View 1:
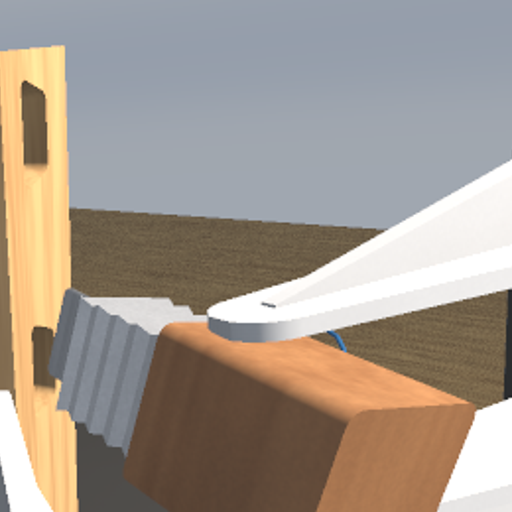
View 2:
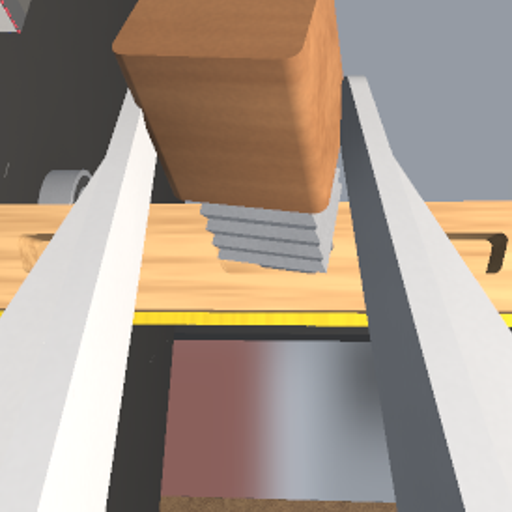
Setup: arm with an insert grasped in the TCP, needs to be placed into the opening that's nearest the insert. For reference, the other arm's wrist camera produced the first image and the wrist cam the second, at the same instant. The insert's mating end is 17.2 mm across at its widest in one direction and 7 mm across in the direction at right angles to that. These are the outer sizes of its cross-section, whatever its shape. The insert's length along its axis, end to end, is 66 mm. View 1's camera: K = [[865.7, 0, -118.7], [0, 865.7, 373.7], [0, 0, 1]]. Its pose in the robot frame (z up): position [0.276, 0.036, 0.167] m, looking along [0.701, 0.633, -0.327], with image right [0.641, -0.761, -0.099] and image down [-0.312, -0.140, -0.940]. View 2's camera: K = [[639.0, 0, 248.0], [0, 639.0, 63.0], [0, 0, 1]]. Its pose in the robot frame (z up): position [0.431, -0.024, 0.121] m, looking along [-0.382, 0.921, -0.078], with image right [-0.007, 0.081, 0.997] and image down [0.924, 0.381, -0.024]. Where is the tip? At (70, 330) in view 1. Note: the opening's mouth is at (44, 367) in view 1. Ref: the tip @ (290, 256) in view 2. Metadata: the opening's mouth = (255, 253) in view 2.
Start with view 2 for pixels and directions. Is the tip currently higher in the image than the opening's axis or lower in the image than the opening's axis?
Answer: Lower
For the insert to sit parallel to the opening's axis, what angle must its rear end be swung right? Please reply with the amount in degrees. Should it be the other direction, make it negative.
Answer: 6
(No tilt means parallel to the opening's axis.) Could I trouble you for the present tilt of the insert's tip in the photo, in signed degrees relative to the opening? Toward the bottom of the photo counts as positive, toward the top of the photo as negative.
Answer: +26°
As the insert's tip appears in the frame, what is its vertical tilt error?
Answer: Tip tilted down
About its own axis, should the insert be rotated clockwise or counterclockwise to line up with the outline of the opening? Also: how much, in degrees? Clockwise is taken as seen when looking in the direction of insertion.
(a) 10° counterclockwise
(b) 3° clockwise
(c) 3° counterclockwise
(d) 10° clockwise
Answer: a
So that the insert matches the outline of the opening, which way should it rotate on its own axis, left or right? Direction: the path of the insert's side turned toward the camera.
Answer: Right
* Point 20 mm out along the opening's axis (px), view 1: (142, 382)
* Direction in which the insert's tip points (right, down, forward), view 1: [-0.41, -0.37, 0.83]
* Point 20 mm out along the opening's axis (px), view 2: (247, 241)
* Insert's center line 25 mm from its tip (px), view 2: (271, 181)
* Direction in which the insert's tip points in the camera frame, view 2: [0.18, 0.74, 0.65]
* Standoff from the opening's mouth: 5.2 mm
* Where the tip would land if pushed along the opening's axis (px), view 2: (291, 258)
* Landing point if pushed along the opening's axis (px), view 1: (46, 327)
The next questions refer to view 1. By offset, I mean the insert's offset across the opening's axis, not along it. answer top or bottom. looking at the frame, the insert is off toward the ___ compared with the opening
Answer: top
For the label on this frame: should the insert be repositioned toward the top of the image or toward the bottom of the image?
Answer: Bottom
